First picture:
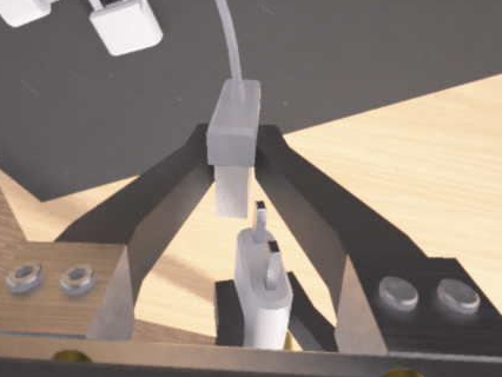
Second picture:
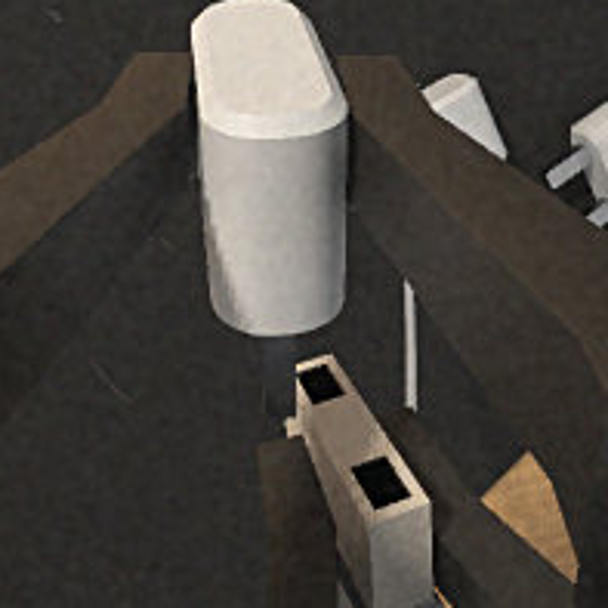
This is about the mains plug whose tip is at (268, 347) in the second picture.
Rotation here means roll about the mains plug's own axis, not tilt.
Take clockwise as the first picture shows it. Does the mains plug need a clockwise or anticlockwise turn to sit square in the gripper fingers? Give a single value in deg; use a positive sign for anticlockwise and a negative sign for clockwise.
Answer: 7.2
